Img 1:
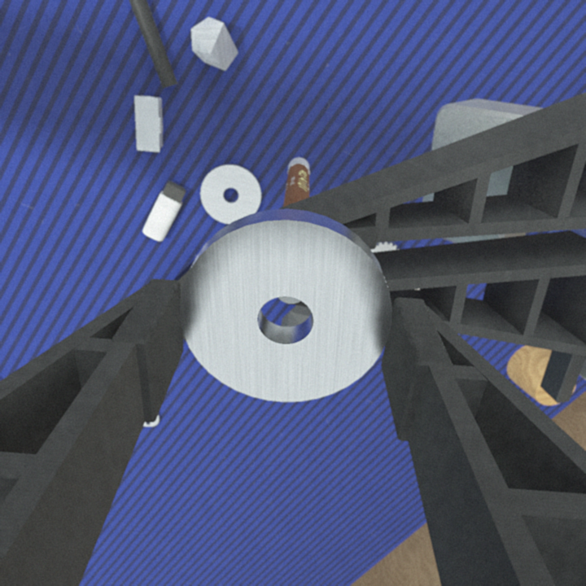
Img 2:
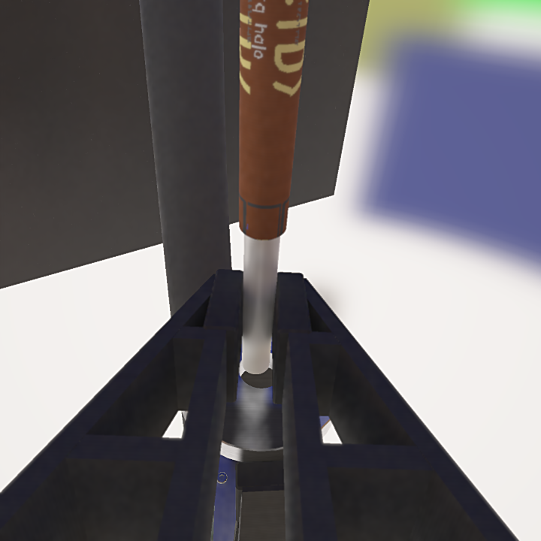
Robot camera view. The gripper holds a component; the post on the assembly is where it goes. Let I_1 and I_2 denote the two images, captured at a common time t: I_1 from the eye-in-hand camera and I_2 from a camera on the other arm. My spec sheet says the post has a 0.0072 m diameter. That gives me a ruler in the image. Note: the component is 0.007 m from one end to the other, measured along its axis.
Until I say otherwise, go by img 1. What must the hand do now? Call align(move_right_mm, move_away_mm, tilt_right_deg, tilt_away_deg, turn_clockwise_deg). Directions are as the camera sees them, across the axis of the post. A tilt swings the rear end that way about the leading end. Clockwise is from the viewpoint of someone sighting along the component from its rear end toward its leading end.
align(0.8, -1.6, 0, 0, 0)
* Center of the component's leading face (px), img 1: (286, 304)
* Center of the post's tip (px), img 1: (291, 290)
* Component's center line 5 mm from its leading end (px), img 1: (285, 316)
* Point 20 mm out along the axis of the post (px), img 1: (288, 339)
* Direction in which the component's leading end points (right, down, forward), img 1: [0.03, -0.48, 0.88]
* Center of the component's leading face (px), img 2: (261, 369)
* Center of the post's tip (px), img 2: (255, 362)
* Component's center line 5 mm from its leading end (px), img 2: (260, 379)
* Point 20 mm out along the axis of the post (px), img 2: (253, 403)
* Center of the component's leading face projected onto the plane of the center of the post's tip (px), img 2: (261, 359)
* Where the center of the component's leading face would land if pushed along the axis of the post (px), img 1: (287, 295)
